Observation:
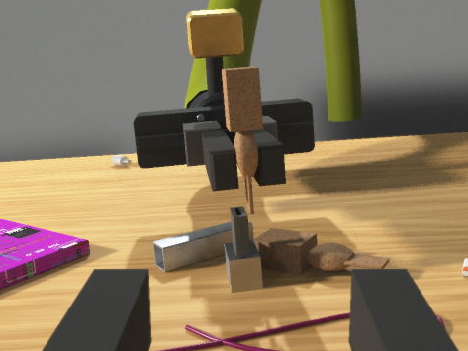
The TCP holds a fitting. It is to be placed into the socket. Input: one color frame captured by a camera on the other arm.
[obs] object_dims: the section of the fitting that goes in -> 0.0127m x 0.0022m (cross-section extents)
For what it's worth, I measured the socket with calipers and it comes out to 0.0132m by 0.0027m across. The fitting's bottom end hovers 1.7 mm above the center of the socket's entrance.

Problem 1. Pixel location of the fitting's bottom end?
(250, 210)
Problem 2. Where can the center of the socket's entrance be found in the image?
(238, 211)
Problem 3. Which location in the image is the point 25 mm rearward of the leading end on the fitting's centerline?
(246, 162)
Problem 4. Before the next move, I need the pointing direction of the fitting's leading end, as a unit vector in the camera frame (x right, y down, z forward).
[0.08, 0.98, 0.17]
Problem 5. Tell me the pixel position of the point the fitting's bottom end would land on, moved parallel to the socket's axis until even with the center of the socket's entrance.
(250, 213)
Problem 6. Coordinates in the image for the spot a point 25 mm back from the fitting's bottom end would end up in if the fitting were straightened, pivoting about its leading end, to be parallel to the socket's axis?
(246, 162)
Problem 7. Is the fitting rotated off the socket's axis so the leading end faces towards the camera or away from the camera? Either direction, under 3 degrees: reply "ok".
ok
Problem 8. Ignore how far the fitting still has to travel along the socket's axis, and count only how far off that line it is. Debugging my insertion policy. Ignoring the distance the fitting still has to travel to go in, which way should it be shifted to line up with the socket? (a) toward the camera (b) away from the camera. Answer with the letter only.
b
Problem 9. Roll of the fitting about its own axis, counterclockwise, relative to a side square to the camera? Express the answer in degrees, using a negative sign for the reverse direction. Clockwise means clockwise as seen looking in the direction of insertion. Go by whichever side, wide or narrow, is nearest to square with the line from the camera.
6
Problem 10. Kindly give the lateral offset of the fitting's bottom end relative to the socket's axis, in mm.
9.1
